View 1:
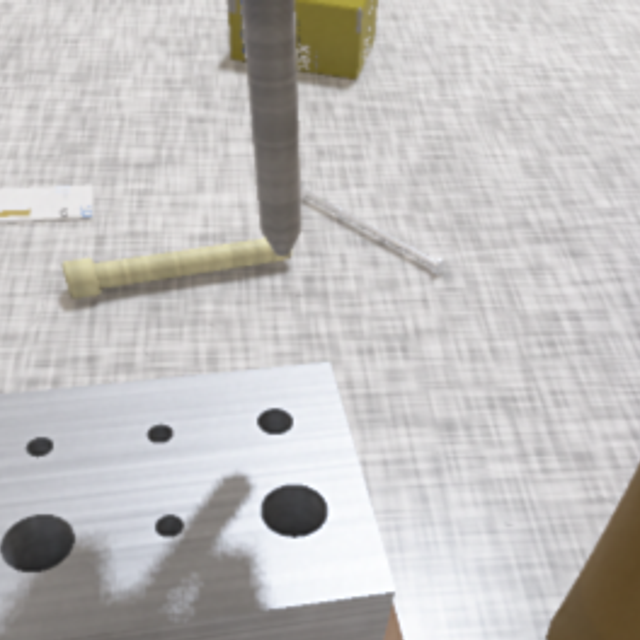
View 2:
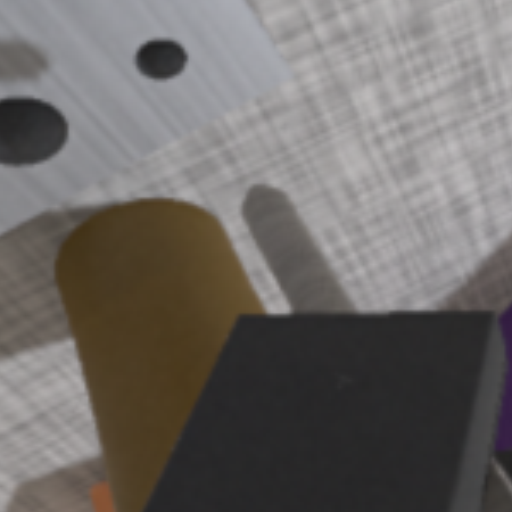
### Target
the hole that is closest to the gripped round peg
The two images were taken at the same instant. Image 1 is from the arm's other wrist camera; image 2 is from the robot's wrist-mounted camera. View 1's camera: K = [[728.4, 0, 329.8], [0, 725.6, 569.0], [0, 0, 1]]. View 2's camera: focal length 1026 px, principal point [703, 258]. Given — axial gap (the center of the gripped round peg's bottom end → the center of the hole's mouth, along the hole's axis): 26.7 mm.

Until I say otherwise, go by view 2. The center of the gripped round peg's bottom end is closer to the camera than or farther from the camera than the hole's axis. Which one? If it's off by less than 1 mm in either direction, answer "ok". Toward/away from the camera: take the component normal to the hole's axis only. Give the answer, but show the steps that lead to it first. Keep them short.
View 2: tip at [257, 191], hole at [161, 59]
View 1: tip at [282, 251], hole at [275, 421]
Let g be the gap along the axis, d the offset away from view 2's camera, and s the offset to the right in view 2
s ≈ 2.6 mm
In view 2 it looks 15.5 mm out along the axis: 0.54 g + 0.84 d - 0.01 s = 15.5
In view 1 it looks 20.5 mm out along the axis: 0.7 g - 0.02 d + 0.71 s = 20.5
Solving: g = 26.7 mm, d = 1.3 mm
Answer: farther
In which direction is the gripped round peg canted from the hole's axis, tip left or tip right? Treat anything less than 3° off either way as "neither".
neither
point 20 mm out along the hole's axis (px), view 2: [209, 156]
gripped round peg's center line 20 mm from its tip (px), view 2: [323, 308]
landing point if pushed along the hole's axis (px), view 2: [188, 59]
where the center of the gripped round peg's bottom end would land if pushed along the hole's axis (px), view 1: [283, 409]
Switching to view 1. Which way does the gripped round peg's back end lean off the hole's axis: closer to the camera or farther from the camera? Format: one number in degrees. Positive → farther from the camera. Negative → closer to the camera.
+1
